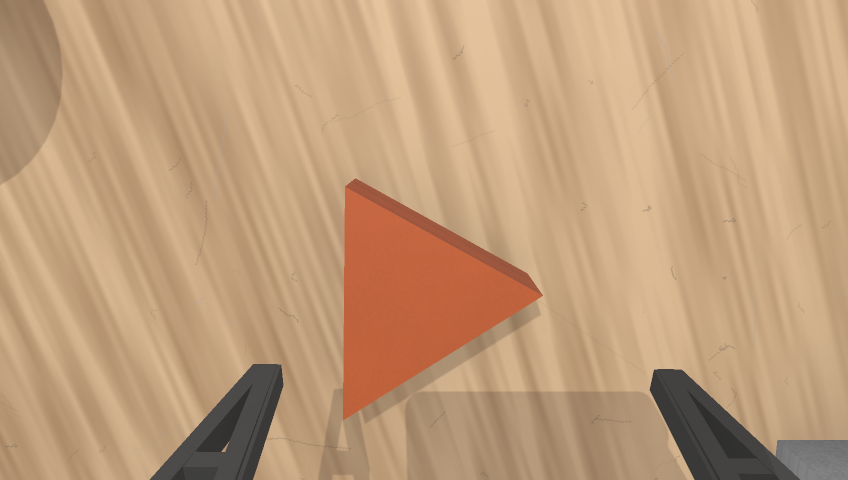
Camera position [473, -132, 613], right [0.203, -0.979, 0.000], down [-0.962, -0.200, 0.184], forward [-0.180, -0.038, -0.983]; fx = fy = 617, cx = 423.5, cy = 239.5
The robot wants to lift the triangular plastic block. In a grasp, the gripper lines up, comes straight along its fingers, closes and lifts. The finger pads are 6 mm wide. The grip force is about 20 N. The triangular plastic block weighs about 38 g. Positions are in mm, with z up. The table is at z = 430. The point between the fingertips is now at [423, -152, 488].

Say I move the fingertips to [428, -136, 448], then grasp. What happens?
It's held firmly, and lifts cleanly.

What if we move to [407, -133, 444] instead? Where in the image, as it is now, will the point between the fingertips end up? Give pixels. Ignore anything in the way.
[379, 351]

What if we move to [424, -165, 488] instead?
[527, 382]

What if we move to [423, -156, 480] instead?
[482, 366]

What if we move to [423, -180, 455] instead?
[560, 347]

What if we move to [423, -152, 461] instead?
[459, 335]
